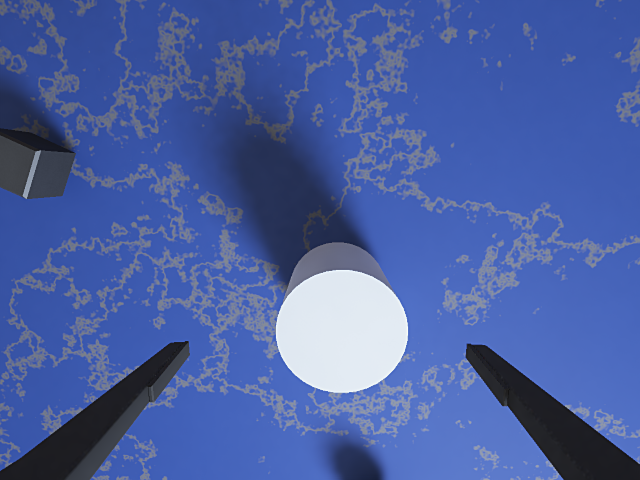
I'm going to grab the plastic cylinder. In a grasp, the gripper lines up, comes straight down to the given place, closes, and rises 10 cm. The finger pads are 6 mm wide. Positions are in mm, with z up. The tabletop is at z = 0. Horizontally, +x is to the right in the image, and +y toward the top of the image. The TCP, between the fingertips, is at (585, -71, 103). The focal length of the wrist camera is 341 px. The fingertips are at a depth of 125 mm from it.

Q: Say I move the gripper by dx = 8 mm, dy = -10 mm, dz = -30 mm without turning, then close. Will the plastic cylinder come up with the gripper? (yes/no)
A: no
